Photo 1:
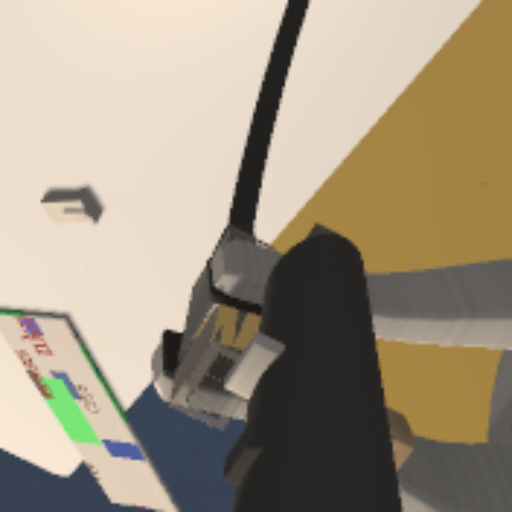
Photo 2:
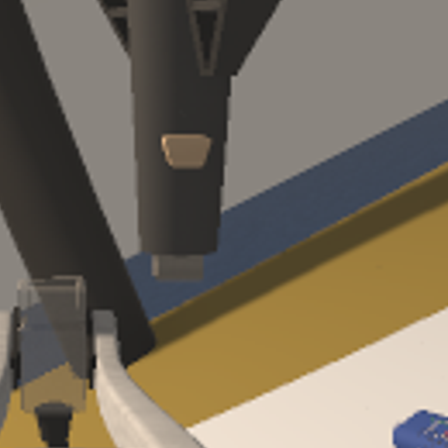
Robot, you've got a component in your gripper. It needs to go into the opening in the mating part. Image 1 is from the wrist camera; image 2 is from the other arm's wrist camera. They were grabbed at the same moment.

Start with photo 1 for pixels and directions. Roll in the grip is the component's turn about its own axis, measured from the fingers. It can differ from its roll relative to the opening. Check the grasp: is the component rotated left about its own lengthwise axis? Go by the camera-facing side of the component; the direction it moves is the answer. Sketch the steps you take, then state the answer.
Across its tip, its midline runs from [298, 248] to [328, 263]
Square in the fingers, that would run from [296, 255] to [330, 255]
So it's rolled about 30° right
=> No
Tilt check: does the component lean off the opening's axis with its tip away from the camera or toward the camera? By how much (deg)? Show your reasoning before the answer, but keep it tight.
If it were straight, the component would be seen about 36° from end-on
It's seen about 36° from end-on
Its back end leans 36 - 36 = 0°
=> 0°
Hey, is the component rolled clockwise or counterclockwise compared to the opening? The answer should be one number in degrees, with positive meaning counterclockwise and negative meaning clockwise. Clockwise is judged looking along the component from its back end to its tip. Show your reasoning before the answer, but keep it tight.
Across its tip, its midline runs from [298, 248] to [328, 263]
Matched to the opening, that would run from [298, 248] to [328, 262]
So it's rolled about 1° clockwise
=> -1
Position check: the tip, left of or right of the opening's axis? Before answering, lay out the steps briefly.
Tip at [313, 255], opening at [218, 386]
Gap along the axis ≈ 0.8 mm
Pushed straight in, it lands at [313, 251]
Its miss has a component of 84.8 px right
Scale that way ≈ 8.48 px/mm
Offset = 84.8 / 8.48 = 10.0 mm
=> Right
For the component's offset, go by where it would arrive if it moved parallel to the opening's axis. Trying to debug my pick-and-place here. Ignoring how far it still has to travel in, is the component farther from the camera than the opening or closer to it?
Closer
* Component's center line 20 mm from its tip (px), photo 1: [313, 390]
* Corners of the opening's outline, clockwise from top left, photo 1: [218, 353], [251, 368], [217, 419], [185, 404]
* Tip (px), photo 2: [177, 278]
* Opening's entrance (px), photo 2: [52, 283]
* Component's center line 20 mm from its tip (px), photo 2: [180, 164]
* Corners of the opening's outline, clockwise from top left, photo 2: [28, 280], [76, 279], [77, 286], [27, 286]
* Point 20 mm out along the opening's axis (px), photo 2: [51, 168]
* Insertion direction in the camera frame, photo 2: [0.00, 0.97, 0.24]
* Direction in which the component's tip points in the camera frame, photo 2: [0.00, 0.97, 0.24]
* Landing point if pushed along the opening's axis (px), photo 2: [177, 282]
